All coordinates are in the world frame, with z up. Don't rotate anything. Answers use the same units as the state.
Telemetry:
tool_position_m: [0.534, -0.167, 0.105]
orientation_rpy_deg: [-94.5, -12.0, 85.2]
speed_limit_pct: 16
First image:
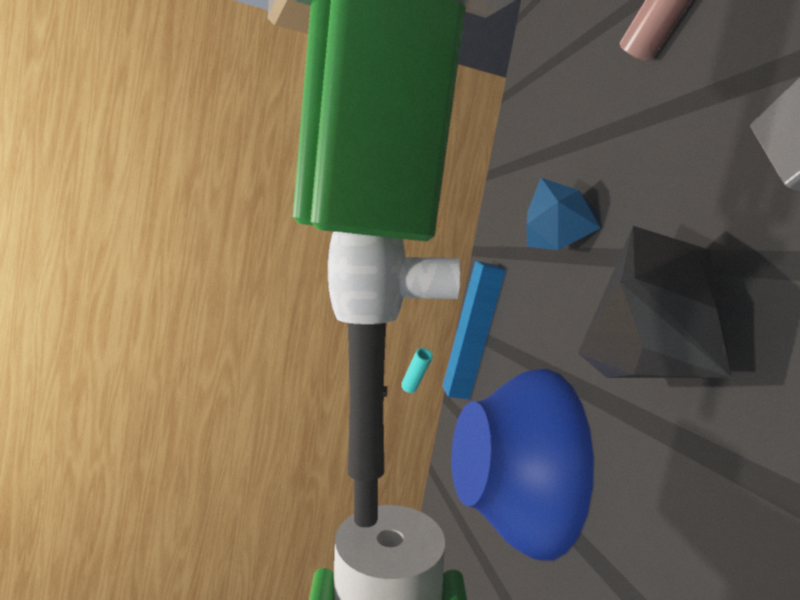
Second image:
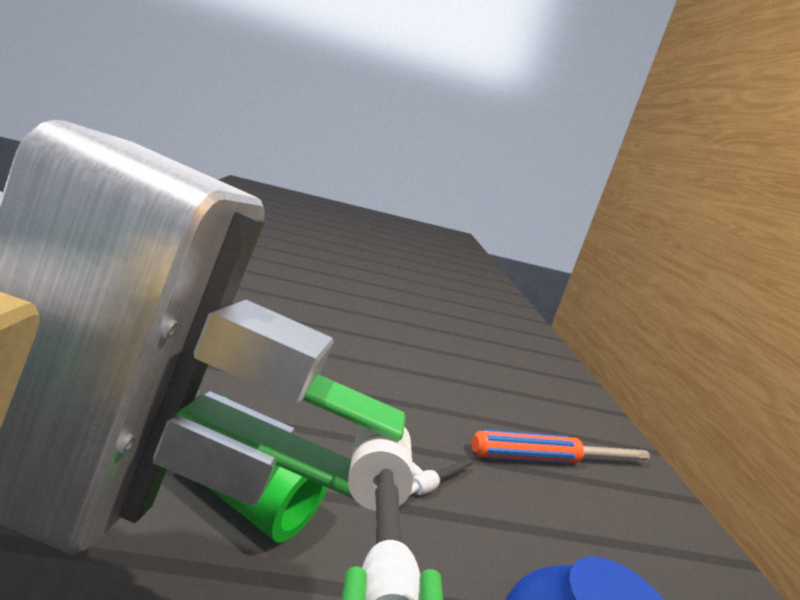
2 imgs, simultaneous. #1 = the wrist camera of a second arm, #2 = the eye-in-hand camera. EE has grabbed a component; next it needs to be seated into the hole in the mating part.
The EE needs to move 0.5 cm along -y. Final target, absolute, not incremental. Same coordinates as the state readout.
[0.534, -0.172, 0.105]
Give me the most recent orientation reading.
[-94.5, -12.0, 85.2]
